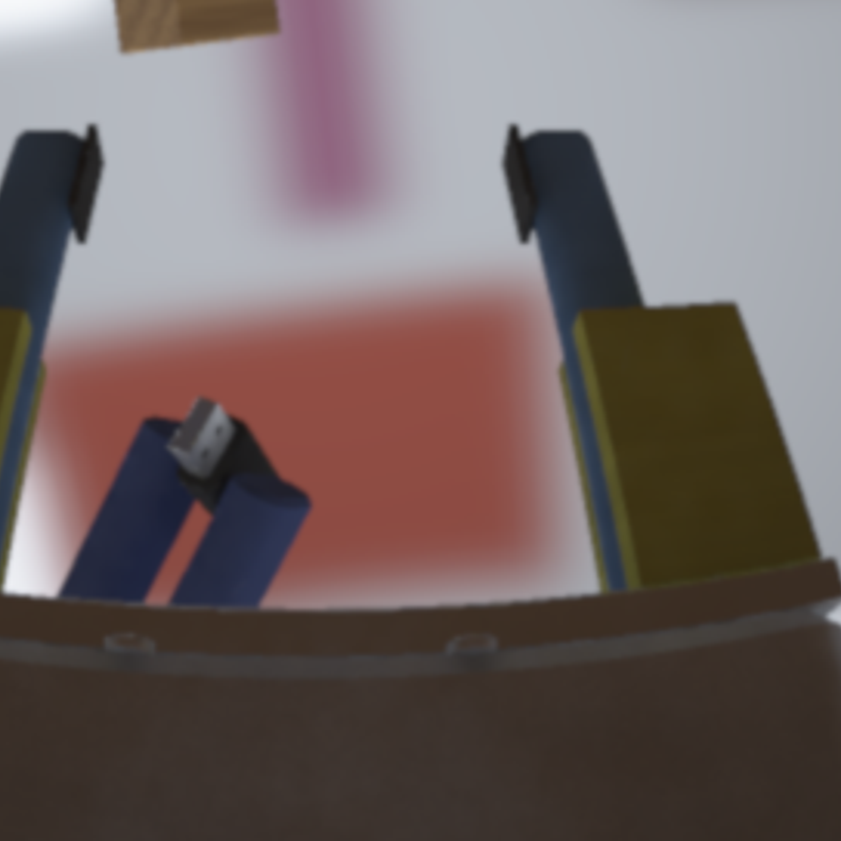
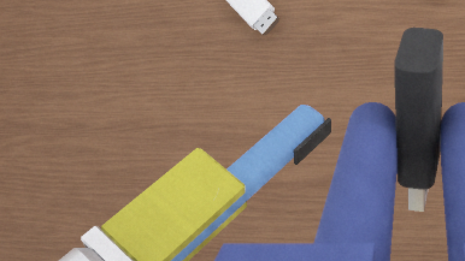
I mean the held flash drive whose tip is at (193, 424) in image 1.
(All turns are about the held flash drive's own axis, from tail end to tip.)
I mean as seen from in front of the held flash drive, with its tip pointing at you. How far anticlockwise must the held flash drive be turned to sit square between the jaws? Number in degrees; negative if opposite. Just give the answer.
-9
